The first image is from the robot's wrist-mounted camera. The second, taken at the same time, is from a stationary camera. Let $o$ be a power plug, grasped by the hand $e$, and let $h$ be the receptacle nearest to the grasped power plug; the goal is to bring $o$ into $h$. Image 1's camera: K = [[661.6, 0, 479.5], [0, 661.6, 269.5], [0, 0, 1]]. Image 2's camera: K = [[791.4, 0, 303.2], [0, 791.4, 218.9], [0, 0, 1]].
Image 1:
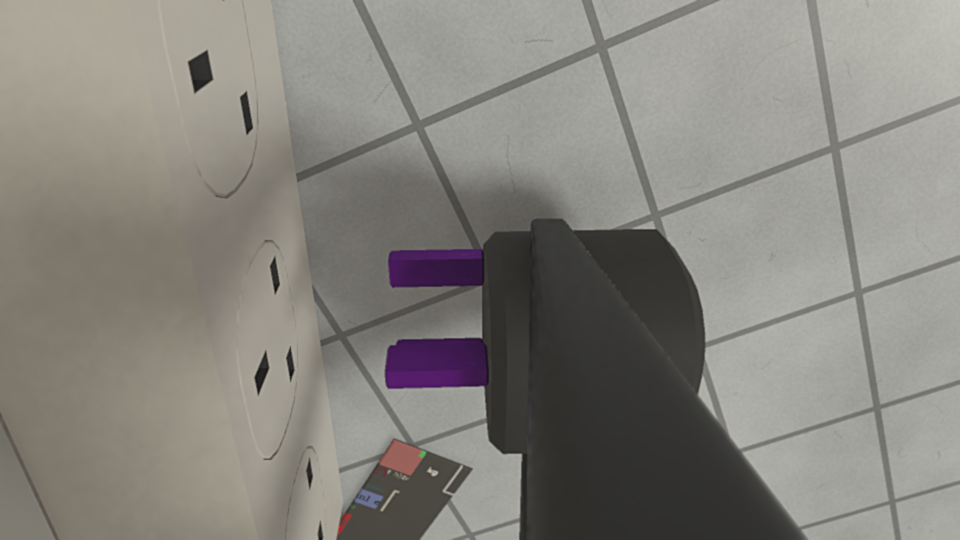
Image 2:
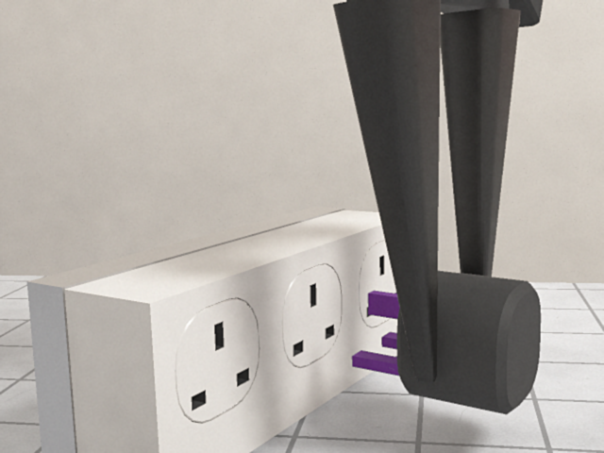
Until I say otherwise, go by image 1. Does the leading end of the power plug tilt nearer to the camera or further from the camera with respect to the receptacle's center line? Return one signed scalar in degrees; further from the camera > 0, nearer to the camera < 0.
-1

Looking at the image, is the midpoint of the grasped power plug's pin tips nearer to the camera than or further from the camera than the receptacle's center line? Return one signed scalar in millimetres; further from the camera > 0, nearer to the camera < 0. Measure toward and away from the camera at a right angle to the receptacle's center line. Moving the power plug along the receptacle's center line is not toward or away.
-0.6

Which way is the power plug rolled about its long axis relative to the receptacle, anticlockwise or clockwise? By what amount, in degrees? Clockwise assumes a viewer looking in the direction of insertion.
1° anticlockwise

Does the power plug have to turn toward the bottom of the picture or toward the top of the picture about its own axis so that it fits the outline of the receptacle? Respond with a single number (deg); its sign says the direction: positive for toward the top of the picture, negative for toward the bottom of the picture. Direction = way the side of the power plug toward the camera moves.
1

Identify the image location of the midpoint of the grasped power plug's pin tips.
[389, 342]

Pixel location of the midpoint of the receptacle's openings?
[271, 348]

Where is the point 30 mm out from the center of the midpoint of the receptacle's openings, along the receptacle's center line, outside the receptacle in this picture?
[425, 345]

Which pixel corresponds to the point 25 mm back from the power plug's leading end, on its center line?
[517, 339]

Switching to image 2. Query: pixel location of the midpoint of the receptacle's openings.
[313, 315]

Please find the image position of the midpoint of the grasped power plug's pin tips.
[370, 322]

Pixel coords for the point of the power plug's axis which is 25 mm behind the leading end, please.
[435, 333]

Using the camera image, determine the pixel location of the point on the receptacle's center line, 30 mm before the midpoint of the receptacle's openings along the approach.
[386, 326]

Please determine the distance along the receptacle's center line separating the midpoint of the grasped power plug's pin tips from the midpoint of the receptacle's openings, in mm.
22.9

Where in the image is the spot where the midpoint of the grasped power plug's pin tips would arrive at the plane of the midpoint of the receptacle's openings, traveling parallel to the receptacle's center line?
[315, 314]

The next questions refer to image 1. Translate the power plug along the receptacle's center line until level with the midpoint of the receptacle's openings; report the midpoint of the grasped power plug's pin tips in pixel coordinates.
[271, 344]
